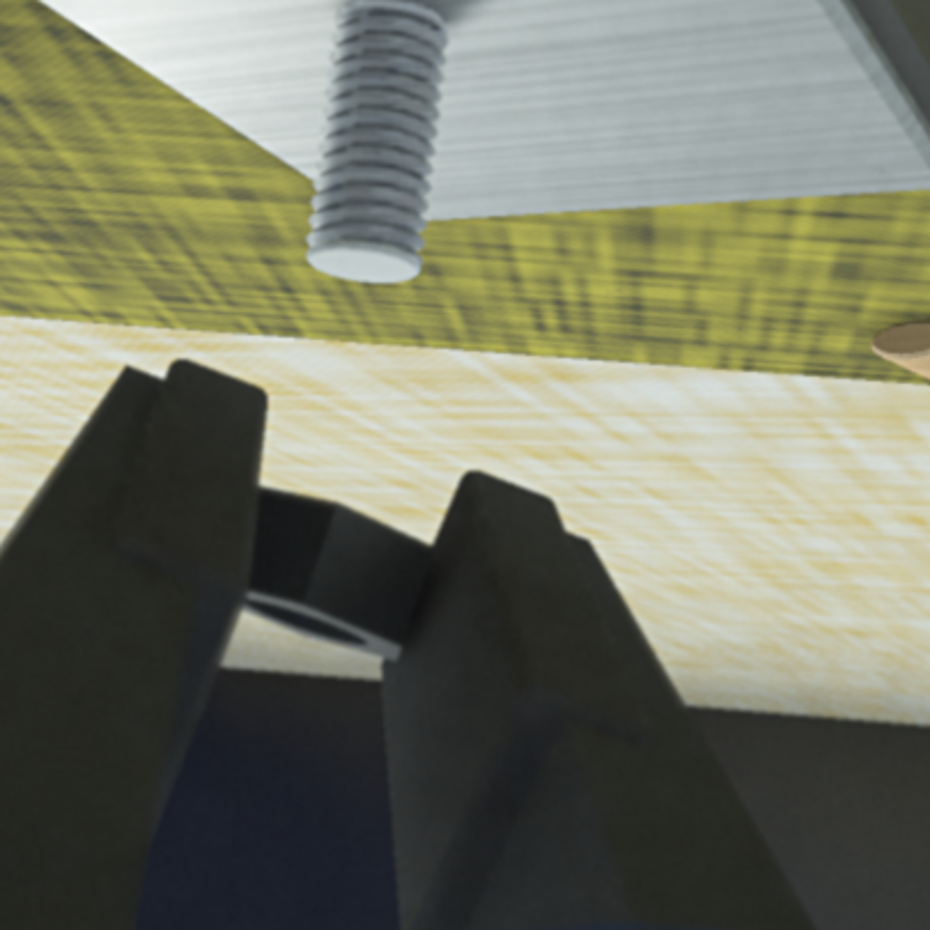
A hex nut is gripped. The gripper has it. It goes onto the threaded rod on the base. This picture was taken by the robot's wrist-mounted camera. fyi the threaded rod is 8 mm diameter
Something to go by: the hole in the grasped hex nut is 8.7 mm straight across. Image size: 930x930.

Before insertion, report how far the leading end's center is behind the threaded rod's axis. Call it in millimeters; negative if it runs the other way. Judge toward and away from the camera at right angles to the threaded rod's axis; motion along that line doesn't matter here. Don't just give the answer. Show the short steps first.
Leading end at (338, 523), threaded rod at (363, 266)
Gap along the axis ≈ 17.8 mm
Pushed straight on, it lands at (369, 255)
Its miss has a component of 11.6 px toward the viewer
Scale that way ≈ 4.28 px/mm
Offset = 11.6 / 4.28 = 2.7 mm
=> -2.7

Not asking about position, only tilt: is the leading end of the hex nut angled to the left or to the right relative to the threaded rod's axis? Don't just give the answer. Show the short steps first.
Leading end at (338, 523)
10 mm back along its center line: (287, 669)
If it were straight, that would be at (319, 677)
The difference has a component of 33.0 px to the left
At about 15.66 px/mm, that's 33.0 / 15.66 = 2.1 mm
Its rear end leans asin(2.1 / 10) = 12° that way, so its leading end points to the right
=> right

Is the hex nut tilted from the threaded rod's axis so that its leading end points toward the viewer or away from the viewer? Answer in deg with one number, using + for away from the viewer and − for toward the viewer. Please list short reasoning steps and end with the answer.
If it were straight, the hex nut would be seen about 82° from end-on
It's seen about 80° from end-on
Its rear end leans 82 - 80 = 2° toward the viewer, so its leading end points away from the viewer
=> 2

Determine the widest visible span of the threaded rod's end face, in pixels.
114 px

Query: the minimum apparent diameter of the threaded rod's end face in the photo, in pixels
32 px

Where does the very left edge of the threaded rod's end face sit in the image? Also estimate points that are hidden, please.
(306, 259)

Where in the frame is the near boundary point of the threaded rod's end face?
(364, 250)

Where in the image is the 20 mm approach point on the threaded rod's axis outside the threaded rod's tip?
(327, 560)

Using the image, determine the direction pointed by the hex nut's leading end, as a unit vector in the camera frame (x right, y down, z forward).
[0.32, -0.94, 0.15]

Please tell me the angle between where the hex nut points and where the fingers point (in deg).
64°
